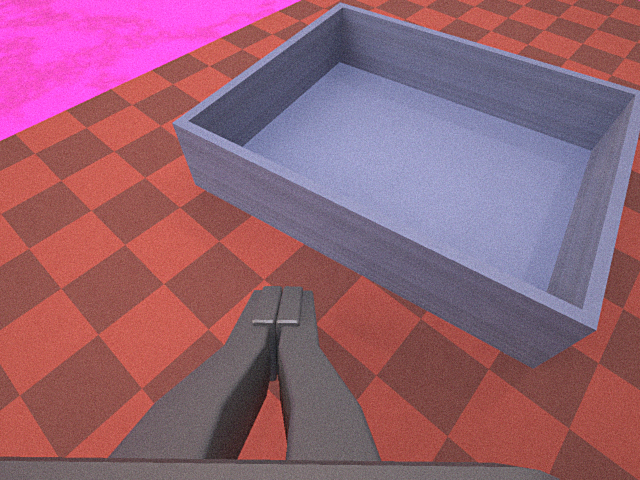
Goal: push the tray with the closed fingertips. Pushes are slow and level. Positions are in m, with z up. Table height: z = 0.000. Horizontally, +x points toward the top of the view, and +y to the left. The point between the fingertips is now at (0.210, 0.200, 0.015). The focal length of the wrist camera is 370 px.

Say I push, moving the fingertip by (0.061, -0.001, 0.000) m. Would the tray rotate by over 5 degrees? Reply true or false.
true

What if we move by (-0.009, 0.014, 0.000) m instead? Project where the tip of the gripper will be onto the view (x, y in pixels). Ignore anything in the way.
(230, 342)

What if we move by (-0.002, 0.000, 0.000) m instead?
(283, 320)
